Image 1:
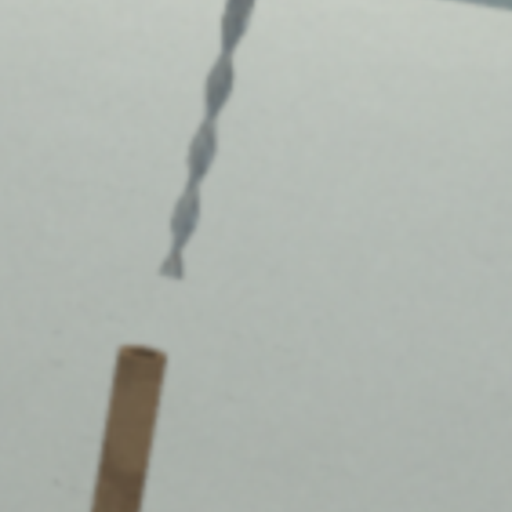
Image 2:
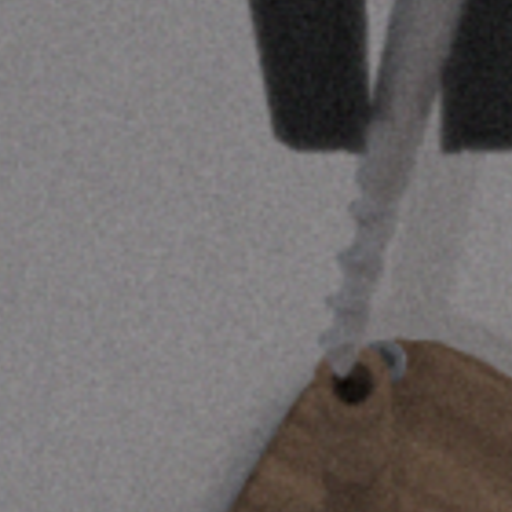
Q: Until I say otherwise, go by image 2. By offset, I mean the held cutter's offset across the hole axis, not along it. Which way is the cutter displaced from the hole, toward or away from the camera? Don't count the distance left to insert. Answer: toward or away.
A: toward
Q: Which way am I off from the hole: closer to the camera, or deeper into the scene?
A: Closer to the camera.
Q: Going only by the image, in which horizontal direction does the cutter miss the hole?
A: Leftward
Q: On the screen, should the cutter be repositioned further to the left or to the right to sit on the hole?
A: It should be repositioned further to the right.
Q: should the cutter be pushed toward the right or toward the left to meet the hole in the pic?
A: toward the right
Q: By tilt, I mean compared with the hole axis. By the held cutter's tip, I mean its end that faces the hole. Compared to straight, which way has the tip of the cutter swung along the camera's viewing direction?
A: Away from the camera
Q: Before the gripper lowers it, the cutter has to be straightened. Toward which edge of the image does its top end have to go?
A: Left
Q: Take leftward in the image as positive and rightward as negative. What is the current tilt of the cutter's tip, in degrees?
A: 6°
